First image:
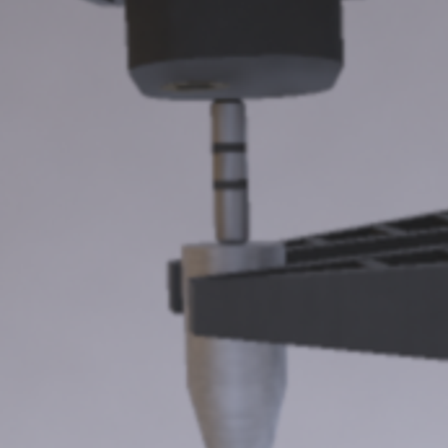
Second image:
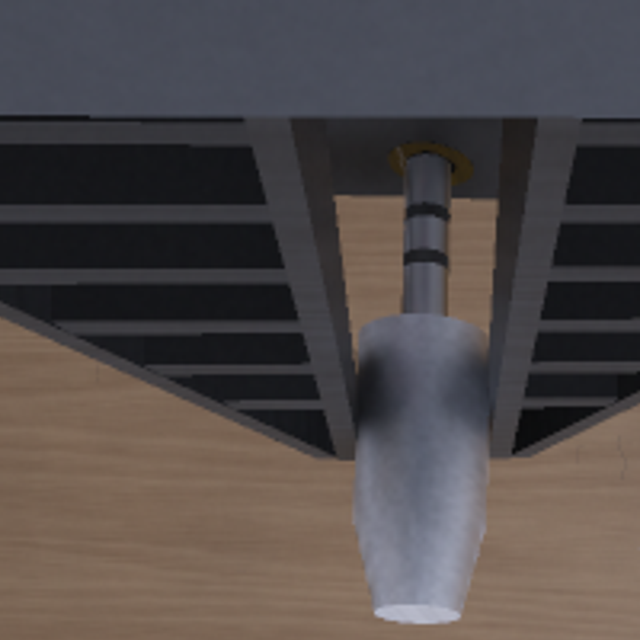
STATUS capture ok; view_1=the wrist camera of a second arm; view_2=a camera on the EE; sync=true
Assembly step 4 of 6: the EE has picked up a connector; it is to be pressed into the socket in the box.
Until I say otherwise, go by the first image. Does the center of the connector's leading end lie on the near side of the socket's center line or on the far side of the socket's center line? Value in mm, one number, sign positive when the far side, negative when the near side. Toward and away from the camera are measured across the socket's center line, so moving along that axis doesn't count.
0.5
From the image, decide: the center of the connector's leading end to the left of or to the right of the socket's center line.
Right
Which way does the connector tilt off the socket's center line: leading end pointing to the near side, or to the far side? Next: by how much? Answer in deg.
Near side, 4°
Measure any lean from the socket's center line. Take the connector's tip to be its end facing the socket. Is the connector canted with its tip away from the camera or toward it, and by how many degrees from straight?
Tip toward the camera, 4°
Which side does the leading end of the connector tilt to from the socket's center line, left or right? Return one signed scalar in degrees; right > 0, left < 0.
1
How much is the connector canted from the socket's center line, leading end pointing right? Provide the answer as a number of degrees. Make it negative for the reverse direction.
1
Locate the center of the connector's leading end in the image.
(227, 98)
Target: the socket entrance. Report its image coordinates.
(194, 86)
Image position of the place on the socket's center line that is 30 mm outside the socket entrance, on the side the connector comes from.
(210, 397)
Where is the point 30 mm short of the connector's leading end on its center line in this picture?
(237, 404)
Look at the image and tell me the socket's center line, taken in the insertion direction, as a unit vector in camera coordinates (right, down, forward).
[-0.04, -0.99, -0.09]
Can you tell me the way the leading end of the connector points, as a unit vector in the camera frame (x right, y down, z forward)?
[-0.02, -0.99, -0.16]
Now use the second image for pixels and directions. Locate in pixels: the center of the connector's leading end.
(428, 158)
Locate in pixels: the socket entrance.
(430, 164)
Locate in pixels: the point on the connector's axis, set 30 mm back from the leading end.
(419, 548)
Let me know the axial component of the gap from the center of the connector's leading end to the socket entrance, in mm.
1.2 mm
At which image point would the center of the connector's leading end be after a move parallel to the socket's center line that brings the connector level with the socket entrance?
(430, 143)
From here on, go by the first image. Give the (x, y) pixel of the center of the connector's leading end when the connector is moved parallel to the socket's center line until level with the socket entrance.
(227, 86)
